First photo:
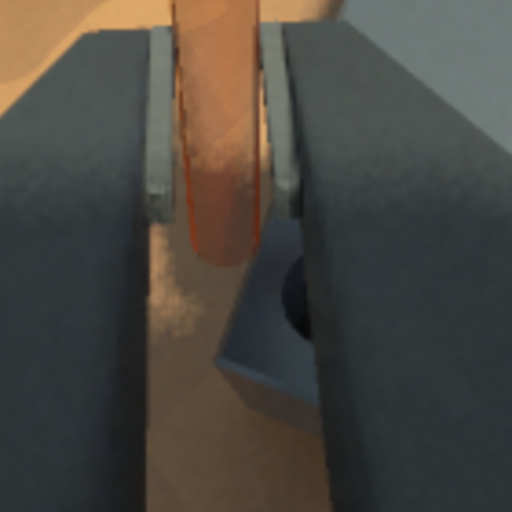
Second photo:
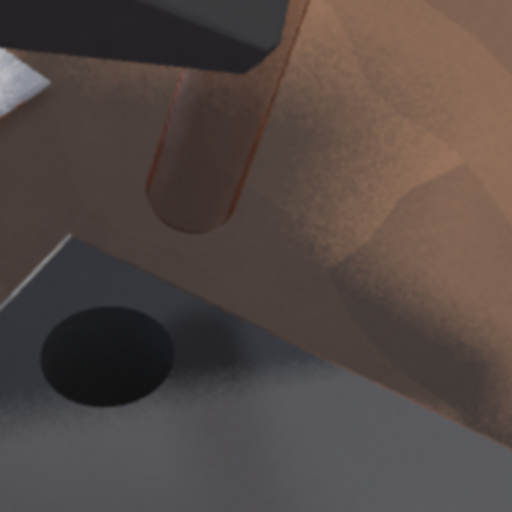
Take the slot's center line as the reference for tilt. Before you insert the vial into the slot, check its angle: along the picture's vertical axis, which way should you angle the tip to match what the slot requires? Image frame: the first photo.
Up

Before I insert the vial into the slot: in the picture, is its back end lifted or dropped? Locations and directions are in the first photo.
Lifted

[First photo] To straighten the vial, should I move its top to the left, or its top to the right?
Top to the left

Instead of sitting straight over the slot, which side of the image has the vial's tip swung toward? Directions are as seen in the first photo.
Left

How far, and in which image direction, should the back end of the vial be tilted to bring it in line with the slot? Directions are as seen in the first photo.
6° to the left

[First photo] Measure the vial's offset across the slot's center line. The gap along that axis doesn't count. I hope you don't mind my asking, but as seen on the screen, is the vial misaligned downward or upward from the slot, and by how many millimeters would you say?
Upward, 5.5 mm

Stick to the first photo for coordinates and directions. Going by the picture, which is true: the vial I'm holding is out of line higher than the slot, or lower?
higher

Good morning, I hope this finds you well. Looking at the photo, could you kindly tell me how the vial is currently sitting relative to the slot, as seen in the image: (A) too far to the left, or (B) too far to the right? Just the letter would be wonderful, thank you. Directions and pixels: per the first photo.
A
